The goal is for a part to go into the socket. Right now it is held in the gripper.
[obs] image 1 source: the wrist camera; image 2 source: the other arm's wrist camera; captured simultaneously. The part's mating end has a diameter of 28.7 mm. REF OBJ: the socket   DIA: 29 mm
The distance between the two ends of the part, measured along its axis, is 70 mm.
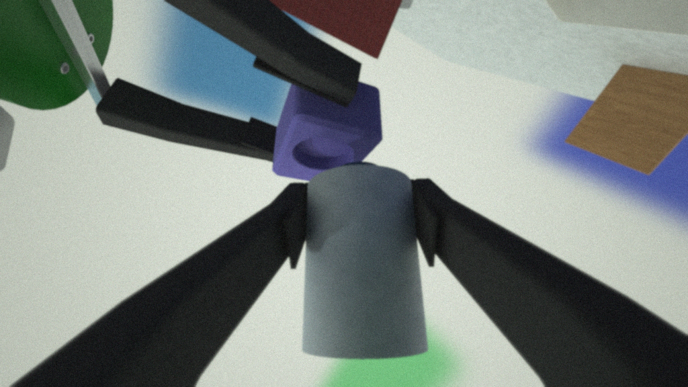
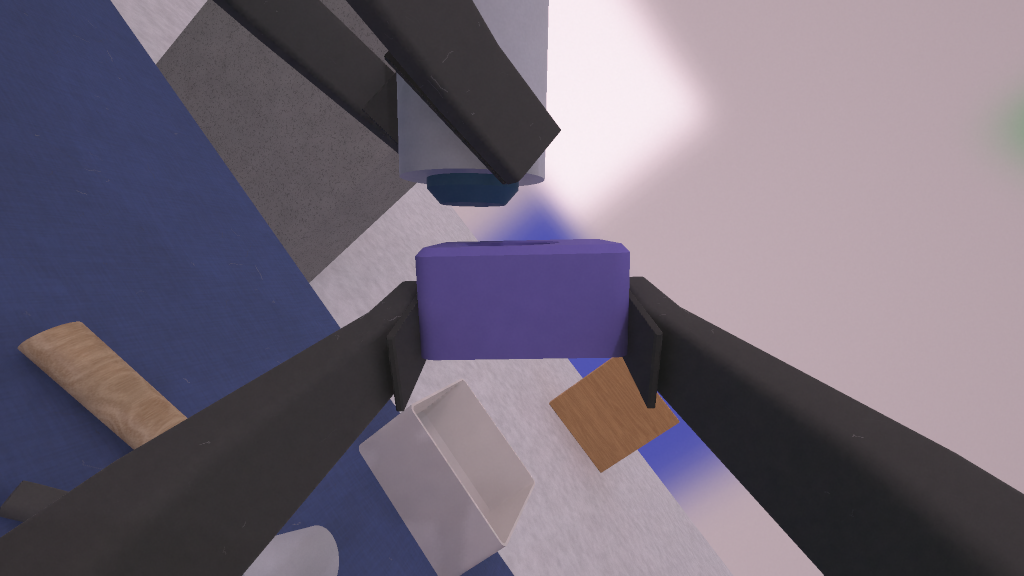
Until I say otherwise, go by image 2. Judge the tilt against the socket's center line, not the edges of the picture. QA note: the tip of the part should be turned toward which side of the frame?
Right
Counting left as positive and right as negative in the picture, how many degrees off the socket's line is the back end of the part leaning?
-2°
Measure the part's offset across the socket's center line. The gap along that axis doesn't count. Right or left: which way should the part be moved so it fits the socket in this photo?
right
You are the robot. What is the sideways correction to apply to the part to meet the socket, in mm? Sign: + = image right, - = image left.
+10 mm
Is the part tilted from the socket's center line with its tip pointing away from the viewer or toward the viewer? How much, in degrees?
1 deg toward
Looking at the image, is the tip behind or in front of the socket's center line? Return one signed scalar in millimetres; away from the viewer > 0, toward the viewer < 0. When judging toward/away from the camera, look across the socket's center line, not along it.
14
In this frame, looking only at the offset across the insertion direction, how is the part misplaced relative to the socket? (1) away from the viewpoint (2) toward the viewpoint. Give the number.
1
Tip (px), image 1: (358, 172)
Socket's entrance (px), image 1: (323, 155)
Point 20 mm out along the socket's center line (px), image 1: (322, 193)
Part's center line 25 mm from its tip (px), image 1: (360, 226)
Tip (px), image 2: (473, 204)
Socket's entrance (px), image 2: (507, 243)
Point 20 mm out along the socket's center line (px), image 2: (506, 171)
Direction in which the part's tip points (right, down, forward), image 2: [-0.01, 0.99, 0.15]
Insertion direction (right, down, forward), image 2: [0.02, 0.98, 0.17]
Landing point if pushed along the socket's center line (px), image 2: (474, 242)
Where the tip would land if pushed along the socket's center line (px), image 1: (357, 149)
